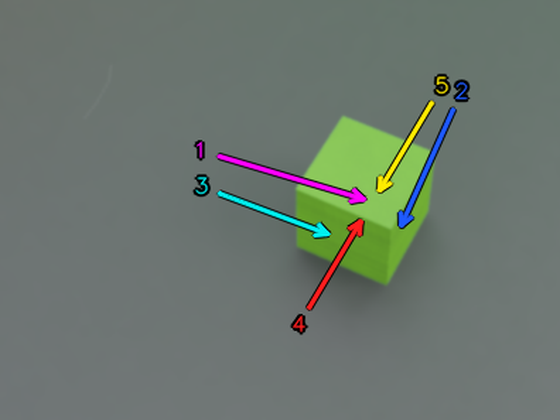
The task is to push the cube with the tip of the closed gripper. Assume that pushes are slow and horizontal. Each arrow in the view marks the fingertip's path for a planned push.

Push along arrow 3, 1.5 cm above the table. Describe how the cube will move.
It slides, and turns counterclockwise by about 35° (seen from above).
